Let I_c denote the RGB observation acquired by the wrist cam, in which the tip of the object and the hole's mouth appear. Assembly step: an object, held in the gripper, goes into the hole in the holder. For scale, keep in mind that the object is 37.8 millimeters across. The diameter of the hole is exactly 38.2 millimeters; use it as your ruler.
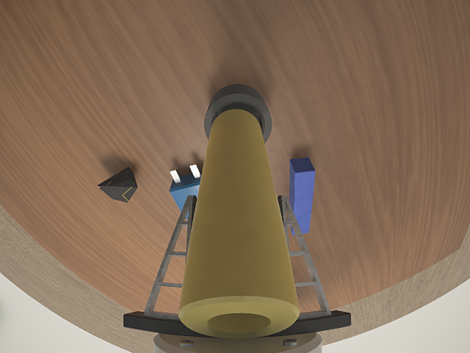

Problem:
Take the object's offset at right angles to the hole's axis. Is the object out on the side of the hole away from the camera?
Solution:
Yes

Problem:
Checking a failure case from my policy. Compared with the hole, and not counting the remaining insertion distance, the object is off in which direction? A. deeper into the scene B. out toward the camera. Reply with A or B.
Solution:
A

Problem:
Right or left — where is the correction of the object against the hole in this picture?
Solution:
Right
